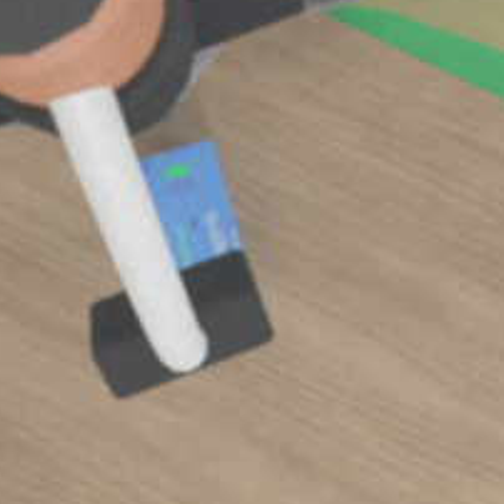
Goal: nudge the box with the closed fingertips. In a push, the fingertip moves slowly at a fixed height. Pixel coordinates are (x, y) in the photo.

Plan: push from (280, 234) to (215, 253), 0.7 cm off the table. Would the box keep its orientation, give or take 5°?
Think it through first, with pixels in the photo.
In the photo, it goes mostly left.
The center of mass is at (194, 221).
The push's line passes below the center of mass.
Pushing left, below the center of mass, turns it clockwise.
Answer: No.
